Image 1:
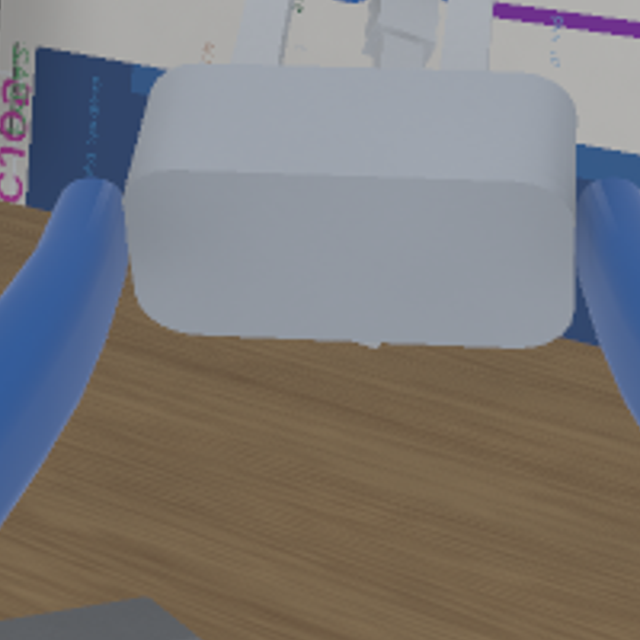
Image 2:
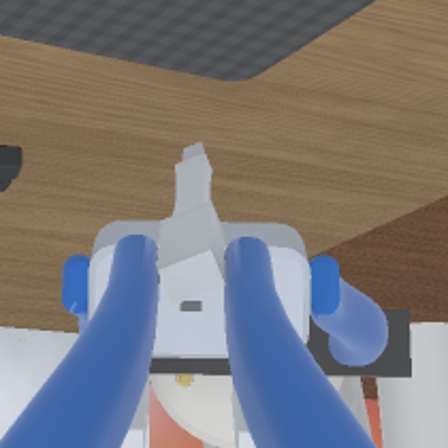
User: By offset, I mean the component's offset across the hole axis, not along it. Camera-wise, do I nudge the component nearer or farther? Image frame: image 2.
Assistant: farther

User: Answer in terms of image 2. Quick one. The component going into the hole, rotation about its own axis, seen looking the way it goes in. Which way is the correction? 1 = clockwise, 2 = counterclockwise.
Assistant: 1

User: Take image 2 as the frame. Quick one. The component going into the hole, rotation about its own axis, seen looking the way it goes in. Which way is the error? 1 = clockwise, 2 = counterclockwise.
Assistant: 2

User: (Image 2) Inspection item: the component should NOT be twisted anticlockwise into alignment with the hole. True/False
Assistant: True

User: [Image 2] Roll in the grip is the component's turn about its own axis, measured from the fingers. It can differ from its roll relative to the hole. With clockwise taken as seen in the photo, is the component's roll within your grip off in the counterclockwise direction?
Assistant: Yes

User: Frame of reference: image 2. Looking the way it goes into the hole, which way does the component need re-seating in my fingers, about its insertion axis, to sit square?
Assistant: Clockwise
